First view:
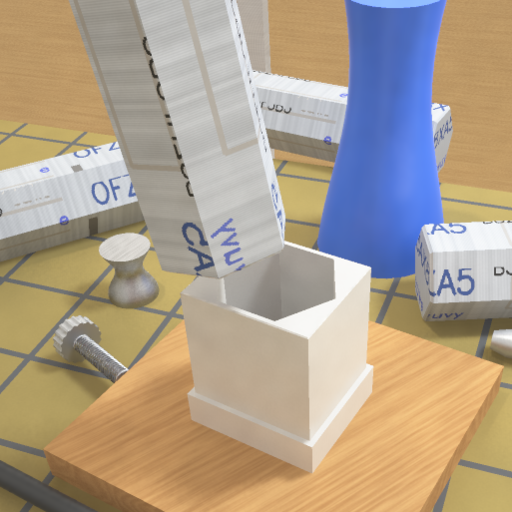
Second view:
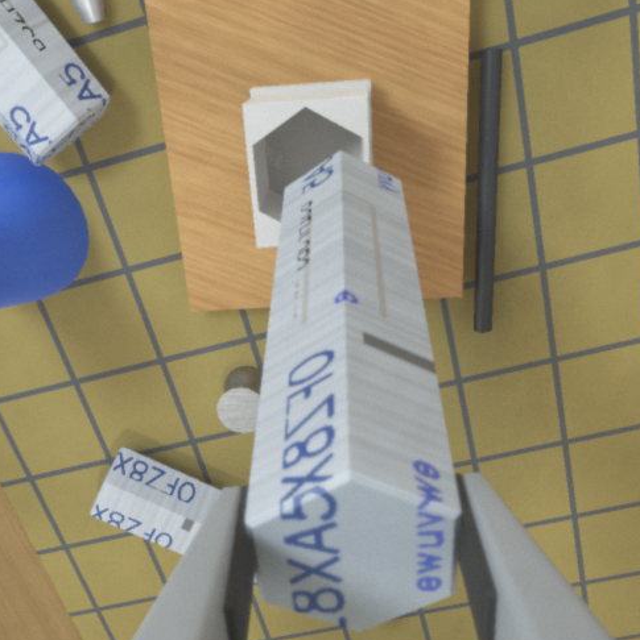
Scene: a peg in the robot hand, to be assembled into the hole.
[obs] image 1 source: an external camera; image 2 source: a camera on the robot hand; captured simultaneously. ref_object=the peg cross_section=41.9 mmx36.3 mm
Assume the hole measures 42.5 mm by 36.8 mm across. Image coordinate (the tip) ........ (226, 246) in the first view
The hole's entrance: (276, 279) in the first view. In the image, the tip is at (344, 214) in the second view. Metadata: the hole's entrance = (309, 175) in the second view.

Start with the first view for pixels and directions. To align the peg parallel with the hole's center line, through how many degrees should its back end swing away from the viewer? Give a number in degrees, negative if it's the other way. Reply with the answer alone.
-7
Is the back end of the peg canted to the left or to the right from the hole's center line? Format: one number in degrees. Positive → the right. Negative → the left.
-10
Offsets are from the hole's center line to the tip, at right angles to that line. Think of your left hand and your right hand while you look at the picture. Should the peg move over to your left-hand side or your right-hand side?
It should move over to the right-hand side.
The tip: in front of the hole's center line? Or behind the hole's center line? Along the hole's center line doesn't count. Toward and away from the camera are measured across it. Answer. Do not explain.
In front
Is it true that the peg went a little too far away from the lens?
No
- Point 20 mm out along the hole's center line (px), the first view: (274, 224)
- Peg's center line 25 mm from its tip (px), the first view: (204, 168)
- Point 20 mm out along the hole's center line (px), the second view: (307, 185)
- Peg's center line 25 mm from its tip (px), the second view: (345, 248)
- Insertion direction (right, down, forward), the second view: [0.03, -0.48, 0.88]
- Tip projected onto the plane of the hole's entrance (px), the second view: (344, 205)
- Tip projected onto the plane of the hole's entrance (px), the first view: (230, 288)
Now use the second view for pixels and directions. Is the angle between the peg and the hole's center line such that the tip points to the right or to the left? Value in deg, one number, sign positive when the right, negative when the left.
-1
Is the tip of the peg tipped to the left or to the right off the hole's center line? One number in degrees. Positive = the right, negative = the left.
-1
